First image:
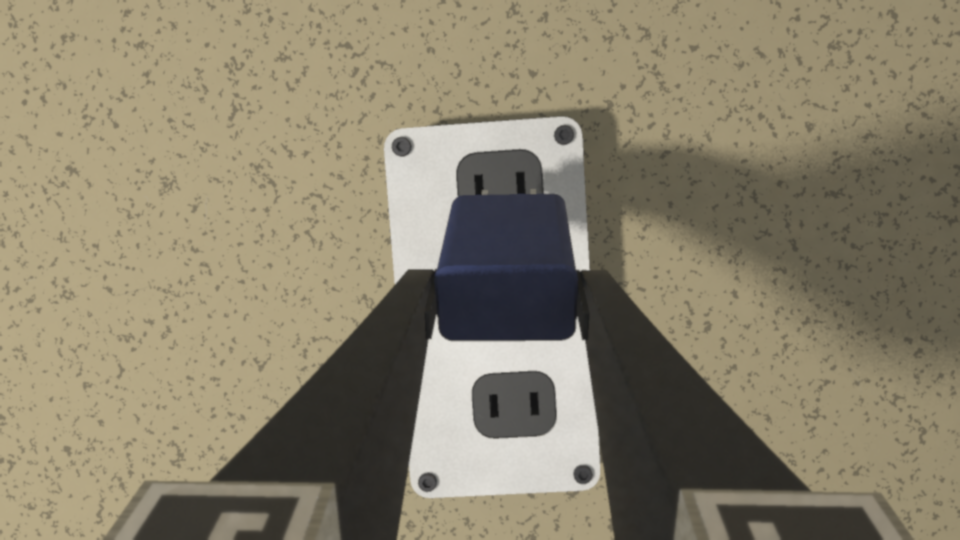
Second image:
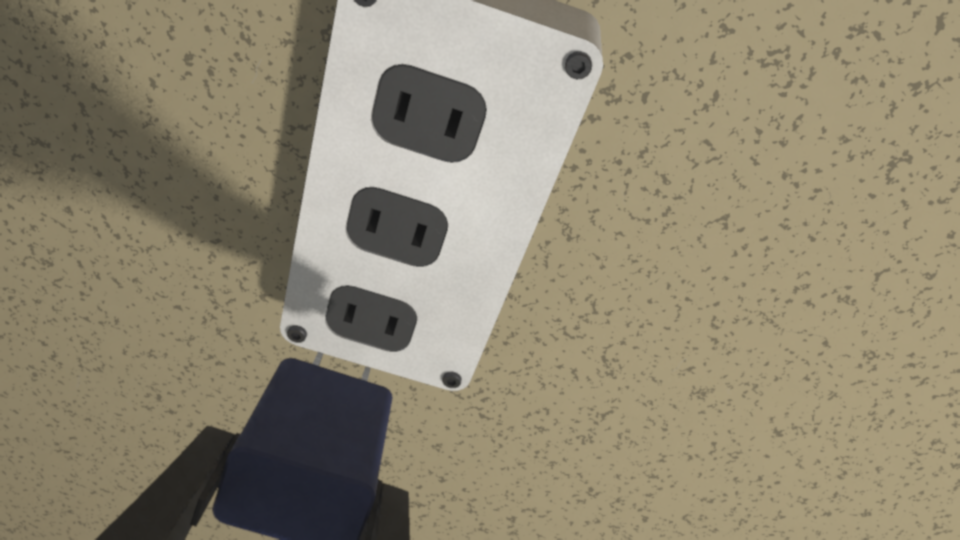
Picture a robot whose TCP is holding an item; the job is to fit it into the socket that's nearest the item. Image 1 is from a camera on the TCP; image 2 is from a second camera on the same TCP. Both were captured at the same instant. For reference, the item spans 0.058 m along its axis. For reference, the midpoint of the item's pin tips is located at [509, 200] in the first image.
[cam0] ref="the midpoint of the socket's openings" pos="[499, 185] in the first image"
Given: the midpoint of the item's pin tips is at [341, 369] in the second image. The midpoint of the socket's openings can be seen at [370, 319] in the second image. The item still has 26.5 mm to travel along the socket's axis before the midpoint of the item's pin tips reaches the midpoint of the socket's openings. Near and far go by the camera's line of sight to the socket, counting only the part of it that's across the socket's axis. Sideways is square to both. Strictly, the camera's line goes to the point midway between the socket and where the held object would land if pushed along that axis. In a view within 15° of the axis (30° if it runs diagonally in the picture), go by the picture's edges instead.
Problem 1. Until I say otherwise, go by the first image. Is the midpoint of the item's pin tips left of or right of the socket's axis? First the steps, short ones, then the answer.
Tip at [509, 200], socket at [499, 185]
Gap along the axis ≈ 26.5 mm
Pushed straight in, it lands at [509, 200]
Its miss has a component of 9.5 px right
Scale that way ≈ 3.29 px/mm
Offset = 9.5 / 3.29 = 2.9 mm
Answer: right

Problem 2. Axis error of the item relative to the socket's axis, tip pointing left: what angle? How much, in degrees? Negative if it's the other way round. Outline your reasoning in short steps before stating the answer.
Tip at [509, 200]
50 mm back along its center line: [506, 286]
If it were straight, that would be at [509, 200]
The difference has a component of 2.3 px left
At about 4.95 px/mm, that's 2.3 / 4.95 = 0.5 mm
Its back end leans asin(0.5 / 50) = 1° that way, so its tip points right
Answer: -1

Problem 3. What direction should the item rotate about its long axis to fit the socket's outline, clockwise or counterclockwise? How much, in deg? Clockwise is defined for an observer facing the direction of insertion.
3° counterclockwise

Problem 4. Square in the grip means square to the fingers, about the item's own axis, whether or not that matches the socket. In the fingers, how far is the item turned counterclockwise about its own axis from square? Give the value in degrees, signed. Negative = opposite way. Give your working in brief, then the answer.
Across its tip, its midline runs from [482, 200] to [535, 199]
Square in the fingers, that would run from [482, 199] to [535, 200]
So it's rolled about 1° counterclockwise
Answer: +1

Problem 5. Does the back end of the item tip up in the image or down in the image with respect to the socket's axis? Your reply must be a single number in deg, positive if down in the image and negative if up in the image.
+21

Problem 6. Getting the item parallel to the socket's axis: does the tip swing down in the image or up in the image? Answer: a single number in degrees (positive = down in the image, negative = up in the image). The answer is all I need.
+21

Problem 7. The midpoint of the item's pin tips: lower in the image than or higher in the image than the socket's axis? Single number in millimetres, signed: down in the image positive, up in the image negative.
+4.4

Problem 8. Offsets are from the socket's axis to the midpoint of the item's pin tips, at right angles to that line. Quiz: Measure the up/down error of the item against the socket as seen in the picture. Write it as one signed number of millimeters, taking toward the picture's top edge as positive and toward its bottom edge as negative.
-4.4 mm
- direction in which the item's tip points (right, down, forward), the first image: [0.05, -0.44, 0.90]
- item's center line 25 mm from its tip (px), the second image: [324, 416]
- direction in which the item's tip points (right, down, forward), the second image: [-0.03, -0.30, 0.95]
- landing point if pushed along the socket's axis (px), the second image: [365, 305]

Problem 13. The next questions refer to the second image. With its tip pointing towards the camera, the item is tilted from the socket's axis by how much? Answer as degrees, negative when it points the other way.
-21

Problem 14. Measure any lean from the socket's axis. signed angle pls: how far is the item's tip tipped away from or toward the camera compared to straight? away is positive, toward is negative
+21°
